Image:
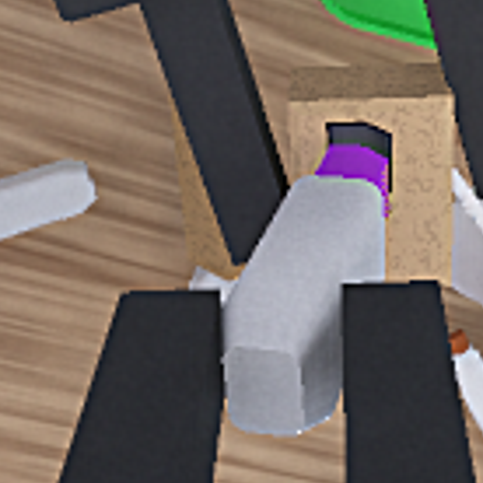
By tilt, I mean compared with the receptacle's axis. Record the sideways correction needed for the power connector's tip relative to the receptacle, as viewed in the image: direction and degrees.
Left, 14°
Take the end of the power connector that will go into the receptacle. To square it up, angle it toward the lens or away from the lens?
Away from the lens
